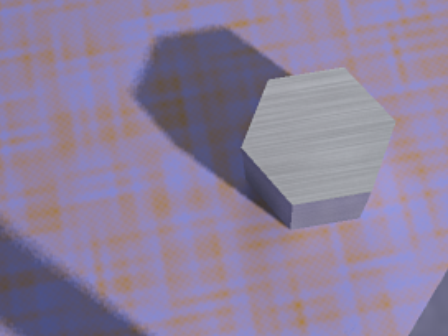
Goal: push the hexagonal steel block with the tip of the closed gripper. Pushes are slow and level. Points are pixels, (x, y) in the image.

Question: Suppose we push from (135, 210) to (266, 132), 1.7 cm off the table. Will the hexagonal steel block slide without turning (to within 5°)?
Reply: No
